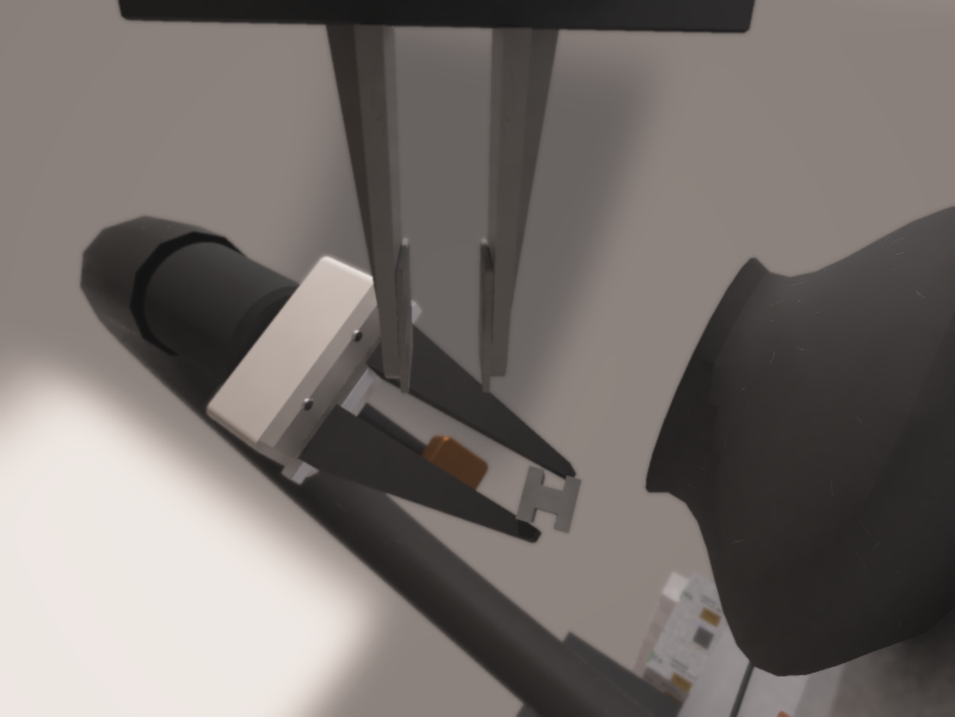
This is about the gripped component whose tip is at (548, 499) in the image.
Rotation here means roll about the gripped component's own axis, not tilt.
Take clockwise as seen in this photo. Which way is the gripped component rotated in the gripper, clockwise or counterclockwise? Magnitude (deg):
16° counterclockwise
